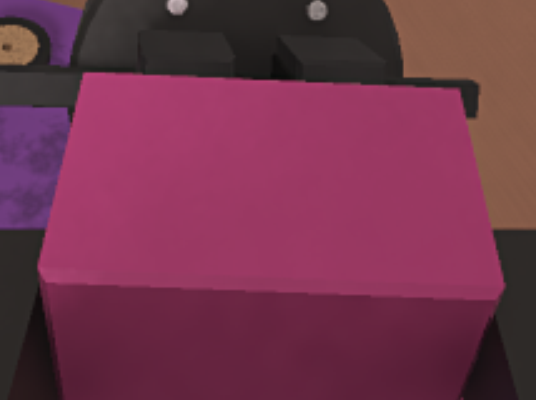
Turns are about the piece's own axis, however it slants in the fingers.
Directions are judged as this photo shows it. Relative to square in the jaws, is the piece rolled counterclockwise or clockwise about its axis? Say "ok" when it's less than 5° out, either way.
ok
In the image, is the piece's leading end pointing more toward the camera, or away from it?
away
